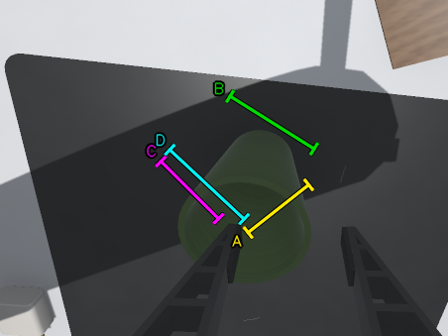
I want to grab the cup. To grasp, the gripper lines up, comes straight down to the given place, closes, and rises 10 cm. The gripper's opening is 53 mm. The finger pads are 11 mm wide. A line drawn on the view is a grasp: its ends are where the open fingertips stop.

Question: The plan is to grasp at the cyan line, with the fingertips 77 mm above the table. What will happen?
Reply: It's held firmly, and lifts cleanly.
